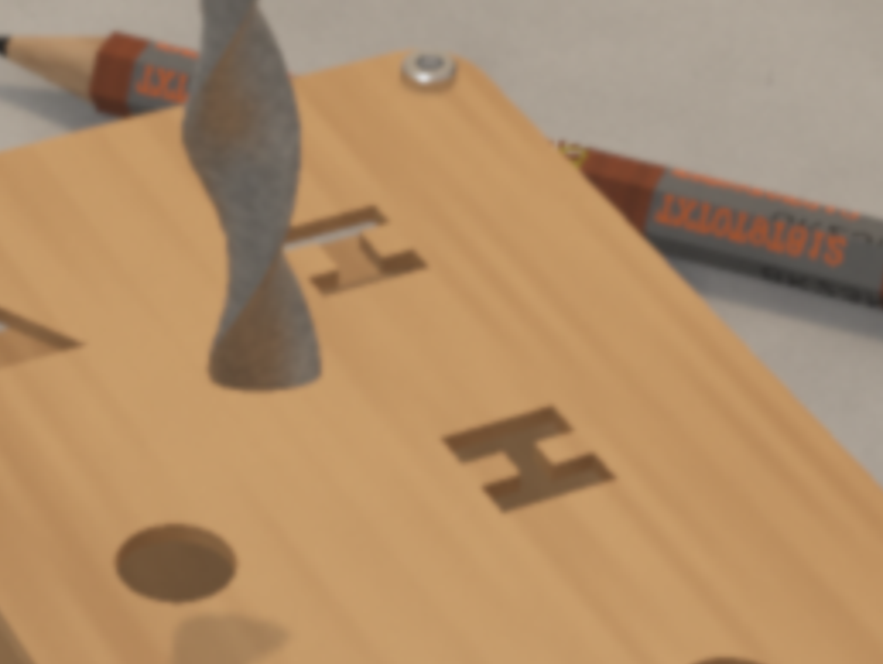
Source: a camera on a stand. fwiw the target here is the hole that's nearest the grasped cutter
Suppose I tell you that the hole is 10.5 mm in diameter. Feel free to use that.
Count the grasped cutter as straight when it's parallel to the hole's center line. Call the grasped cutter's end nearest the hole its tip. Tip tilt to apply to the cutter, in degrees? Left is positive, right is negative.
+6.1°

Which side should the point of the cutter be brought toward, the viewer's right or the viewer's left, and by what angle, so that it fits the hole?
The viewer's left, 6.1°

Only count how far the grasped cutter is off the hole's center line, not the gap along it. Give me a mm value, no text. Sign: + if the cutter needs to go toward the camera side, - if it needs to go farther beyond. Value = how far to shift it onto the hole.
3

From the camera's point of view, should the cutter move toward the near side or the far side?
Toward the near side.

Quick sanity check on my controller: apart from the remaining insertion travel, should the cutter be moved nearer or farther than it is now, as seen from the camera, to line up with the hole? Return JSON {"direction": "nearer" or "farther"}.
{"direction": "nearer"}

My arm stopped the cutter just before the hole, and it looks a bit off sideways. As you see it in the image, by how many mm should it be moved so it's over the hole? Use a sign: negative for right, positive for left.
+7 mm

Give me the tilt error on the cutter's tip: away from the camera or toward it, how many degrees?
Away from the camera, 1.5°

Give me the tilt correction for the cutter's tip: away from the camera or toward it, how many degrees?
Toward the camera, 1.5°

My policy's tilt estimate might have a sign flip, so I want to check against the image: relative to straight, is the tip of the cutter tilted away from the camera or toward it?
The tip is tilted away from the camera.
